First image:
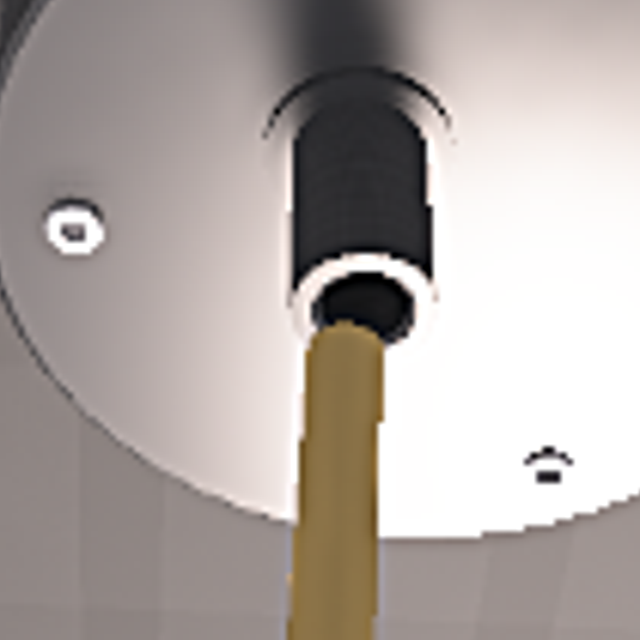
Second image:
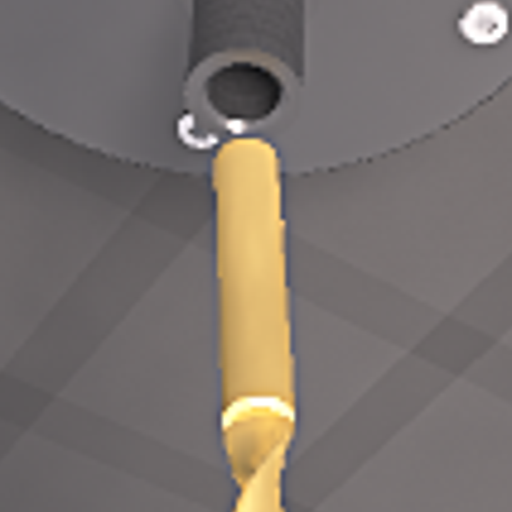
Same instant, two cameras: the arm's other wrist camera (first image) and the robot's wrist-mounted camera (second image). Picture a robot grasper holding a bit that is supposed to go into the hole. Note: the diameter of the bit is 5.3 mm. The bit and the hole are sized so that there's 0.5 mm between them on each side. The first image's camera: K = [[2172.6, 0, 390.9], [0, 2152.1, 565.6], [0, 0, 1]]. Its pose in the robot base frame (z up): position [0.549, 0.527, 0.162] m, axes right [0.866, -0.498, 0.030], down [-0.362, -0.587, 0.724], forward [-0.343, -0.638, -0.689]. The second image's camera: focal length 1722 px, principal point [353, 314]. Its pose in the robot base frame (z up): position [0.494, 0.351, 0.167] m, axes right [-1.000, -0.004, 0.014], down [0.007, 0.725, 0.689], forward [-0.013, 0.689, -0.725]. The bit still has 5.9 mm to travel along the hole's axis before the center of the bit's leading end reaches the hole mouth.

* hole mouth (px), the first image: [364, 312]
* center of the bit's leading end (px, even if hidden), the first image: [345, 347]
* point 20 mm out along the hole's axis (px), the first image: [371, 511]
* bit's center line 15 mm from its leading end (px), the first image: [337, 507]
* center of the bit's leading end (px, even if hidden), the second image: [246, 158]
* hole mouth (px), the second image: [243, 97]
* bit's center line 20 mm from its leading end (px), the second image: [253, 315]
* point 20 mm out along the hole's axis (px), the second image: [235, 246]
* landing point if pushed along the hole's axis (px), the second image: [248, 118]
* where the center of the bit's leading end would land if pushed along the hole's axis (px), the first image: [344, 293]

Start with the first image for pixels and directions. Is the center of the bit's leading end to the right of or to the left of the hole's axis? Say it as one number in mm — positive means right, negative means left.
-1

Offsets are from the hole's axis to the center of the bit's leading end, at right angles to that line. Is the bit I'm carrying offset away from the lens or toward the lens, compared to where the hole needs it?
It's offset toward the lens.

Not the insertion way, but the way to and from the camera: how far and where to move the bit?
2 mm farther from the camera

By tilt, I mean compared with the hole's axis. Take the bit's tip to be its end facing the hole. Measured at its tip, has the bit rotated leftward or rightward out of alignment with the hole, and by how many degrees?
Rightward, 3°

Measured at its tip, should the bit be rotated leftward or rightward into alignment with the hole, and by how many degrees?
Leftward, 3°

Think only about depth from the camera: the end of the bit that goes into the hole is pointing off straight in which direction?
Toward the camera

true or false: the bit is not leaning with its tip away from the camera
true

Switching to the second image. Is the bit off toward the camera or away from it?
away

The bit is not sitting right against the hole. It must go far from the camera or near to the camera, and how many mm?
Near to the camera, by 2 mm.
